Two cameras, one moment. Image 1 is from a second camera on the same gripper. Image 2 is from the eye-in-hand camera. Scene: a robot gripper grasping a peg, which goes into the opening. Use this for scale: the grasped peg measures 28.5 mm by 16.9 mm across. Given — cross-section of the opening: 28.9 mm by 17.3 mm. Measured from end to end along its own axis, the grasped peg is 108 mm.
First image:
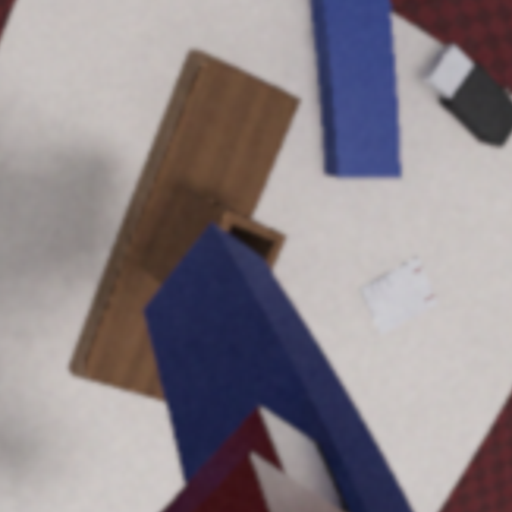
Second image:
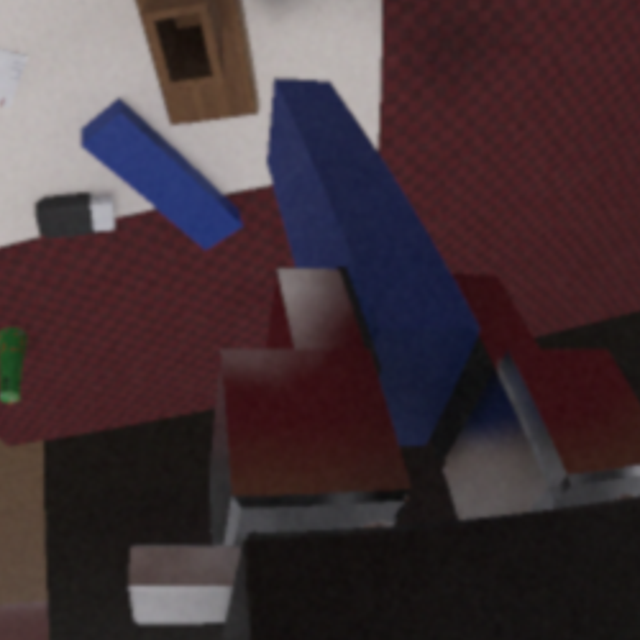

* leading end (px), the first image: (203, 284)
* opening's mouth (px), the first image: (237, 270)
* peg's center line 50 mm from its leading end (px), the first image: (248, 387)
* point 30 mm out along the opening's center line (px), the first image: (274, 295)
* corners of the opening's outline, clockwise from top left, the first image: (232, 223), (275, 241), (242, 316), (200, 300)
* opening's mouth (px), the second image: (184, 49)
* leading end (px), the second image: (297, 122)
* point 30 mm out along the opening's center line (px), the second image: (180, 87)
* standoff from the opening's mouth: 61.8 mm
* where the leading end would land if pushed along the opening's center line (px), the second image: (280, 35)
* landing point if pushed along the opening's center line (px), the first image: (138, 235)
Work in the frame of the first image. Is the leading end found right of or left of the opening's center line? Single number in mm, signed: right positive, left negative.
-35.7
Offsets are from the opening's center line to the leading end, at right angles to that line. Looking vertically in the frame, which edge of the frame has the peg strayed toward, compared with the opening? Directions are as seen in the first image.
The top edge
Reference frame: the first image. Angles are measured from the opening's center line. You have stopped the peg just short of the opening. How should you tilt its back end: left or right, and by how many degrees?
Right, 9°
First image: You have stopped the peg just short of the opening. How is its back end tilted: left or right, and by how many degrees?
Left, 9°
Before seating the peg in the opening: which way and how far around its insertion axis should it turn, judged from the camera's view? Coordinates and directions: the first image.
counterclockwise 12°
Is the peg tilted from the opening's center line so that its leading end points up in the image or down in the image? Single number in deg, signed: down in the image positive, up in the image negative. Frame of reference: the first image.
-8
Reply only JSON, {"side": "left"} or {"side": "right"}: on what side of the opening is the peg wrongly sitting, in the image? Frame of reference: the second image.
{"side": "right"}
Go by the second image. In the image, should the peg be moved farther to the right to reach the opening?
No
